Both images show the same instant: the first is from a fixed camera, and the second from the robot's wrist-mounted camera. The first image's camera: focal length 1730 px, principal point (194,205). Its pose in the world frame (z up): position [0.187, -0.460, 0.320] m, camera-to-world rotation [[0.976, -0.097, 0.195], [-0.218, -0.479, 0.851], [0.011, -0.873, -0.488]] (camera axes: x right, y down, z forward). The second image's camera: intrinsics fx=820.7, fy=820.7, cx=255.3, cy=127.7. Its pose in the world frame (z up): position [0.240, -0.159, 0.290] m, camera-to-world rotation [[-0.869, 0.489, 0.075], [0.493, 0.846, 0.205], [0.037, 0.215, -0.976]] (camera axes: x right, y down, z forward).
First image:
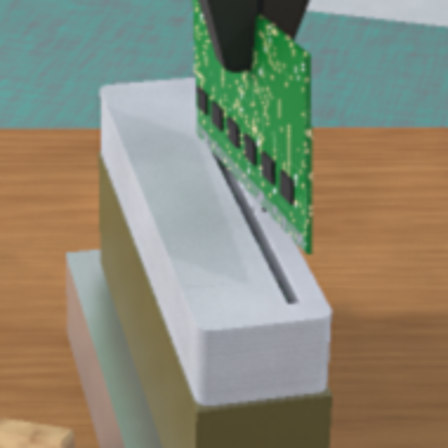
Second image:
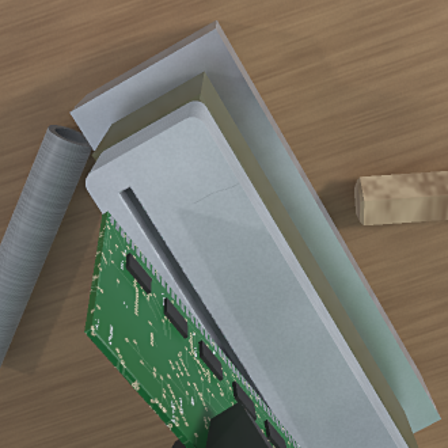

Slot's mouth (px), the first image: (248,211)
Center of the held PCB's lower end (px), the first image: (249,189)
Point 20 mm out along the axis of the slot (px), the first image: (250,144)
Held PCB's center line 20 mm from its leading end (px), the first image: (248,117)
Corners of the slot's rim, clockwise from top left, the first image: (204,136), (215,135), (299,300), (287,301)
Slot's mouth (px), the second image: (217,337)
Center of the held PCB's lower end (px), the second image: (214,346)
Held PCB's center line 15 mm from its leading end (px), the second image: (219,383)
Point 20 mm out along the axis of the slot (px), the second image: (217,377)
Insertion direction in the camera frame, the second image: [-0.04, -0.21, 0.98]
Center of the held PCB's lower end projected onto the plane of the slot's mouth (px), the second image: (215,332)
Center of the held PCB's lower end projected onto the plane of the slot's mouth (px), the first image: (249,214)
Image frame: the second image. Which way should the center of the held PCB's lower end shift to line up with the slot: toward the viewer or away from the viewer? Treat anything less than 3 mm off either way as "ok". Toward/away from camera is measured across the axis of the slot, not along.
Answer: ok
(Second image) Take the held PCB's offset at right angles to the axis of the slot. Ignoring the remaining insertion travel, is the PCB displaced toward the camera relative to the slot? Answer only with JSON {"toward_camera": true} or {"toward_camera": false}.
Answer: {"toward_camera": true}
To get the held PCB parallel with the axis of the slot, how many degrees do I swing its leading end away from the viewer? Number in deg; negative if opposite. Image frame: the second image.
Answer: 6
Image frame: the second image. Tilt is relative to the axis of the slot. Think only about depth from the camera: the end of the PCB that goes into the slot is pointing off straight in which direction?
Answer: Toward the camera
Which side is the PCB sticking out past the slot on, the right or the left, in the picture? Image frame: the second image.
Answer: left
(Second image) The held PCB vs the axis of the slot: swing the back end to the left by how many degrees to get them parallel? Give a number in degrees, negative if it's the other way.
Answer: 5
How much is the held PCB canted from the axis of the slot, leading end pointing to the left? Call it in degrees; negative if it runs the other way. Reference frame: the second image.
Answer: 5
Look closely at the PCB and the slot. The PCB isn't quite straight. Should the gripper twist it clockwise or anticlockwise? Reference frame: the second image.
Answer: clockwise
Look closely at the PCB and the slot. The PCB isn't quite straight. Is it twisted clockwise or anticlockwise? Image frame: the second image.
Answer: anticlockwise
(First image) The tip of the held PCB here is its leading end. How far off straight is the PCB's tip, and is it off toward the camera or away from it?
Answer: 7°, toward the camera
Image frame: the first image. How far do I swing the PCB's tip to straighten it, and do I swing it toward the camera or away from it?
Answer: 7°, away from the camera
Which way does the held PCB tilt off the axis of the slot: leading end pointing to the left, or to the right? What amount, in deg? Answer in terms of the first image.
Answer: 3° right
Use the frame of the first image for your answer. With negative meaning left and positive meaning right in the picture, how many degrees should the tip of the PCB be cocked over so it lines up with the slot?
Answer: -3°
